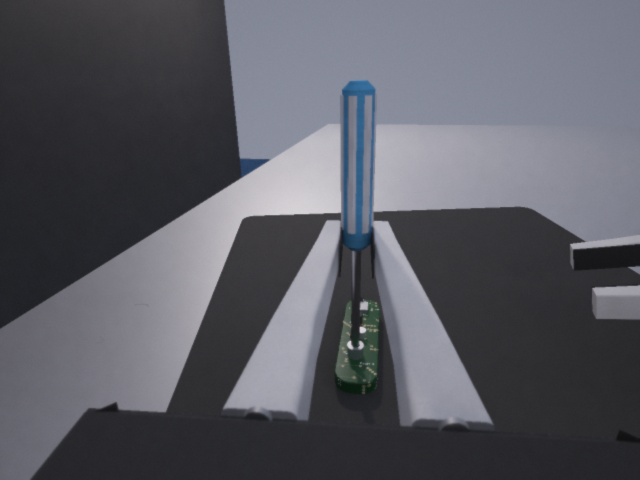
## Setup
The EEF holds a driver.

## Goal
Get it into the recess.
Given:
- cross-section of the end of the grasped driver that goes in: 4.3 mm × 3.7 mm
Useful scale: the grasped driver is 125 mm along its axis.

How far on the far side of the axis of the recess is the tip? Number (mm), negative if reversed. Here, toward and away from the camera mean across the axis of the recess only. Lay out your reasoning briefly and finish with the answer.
Tip at (355, 344), recess at (355, 344)
Gap along the axis ≈ 1.3 mm
Pushed straight in, it lands at (355, 346)
Its miss has a component of 1.5 px towards the camera
Scale that way ≈ 1.23 px/mm
Offset = 1.5 / 1.23 = 1.2 mm
So: -1.2

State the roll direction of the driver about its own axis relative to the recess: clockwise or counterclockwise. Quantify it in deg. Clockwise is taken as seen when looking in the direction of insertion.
Unclear from this view: somewhere between 25° clockwise and 20° counterclockwise. A closer look or another angle would help.

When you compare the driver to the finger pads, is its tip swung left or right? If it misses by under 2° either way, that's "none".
none

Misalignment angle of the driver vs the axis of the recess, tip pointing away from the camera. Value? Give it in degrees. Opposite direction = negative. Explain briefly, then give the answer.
Tip at (355, 344)
50 mm back along its center line: (356, 256)
If it were straight, that would be at (356, 255)
The difference has a component of 1.1 px towards the camera
At about 0.93 px/mm, that's 1.1 / 0.93 = 1.2 mm
Its tail end leans asin(1.2 / 50) = 1° that way, so its tip points away from the camera
So: 1
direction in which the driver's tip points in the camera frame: [0.03, 0.91, 0.41]
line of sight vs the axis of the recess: 52°
